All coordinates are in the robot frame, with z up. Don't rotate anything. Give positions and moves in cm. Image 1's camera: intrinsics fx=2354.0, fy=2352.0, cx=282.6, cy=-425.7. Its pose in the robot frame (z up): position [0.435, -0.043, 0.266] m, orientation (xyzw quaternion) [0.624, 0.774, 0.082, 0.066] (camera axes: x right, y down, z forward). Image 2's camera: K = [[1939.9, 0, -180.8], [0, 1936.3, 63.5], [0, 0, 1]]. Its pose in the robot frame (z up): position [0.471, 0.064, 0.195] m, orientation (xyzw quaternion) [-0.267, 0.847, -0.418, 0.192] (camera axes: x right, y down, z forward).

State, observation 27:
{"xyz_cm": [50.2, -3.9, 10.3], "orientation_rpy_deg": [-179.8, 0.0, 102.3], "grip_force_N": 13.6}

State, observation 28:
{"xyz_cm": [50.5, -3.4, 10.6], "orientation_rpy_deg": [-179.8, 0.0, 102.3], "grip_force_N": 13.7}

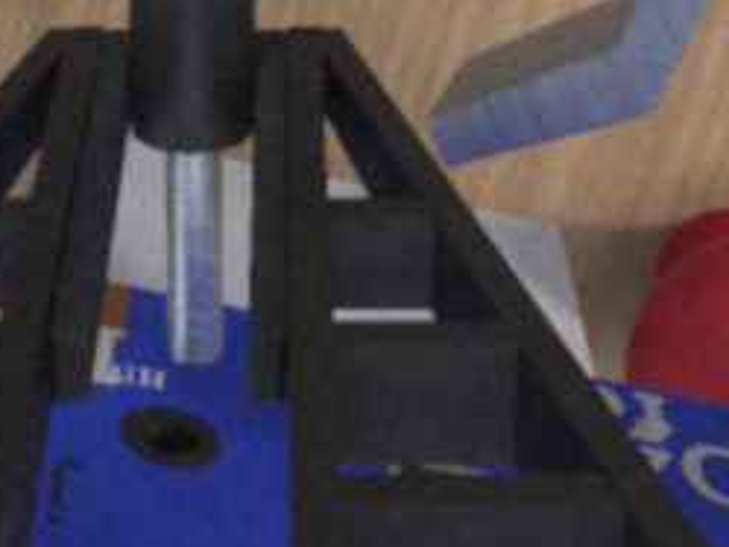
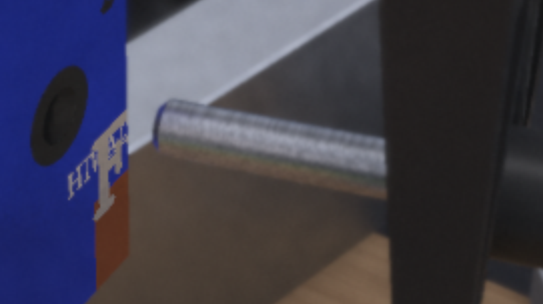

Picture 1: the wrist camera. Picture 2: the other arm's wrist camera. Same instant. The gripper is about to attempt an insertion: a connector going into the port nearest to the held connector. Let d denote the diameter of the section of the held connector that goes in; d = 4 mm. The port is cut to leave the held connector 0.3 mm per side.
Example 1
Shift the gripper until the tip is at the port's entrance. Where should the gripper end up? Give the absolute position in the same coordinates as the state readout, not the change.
[51.3, -3.4, 10.3]
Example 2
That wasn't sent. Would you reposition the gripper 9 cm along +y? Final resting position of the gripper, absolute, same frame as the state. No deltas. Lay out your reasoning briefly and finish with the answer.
Now at [50.5, -3.4, 10.6]
Move by [0.0, 9.0, 0.0]
x: 50.5 + 0.0 = 50.5
y: -3.4 + 9.0 = 5.6
z: 10.6 + 0.0 = 10.6
Answer: [50.5, 5.6, 10.6]
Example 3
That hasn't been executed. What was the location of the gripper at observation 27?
[50.2, -3.9, 10.3]
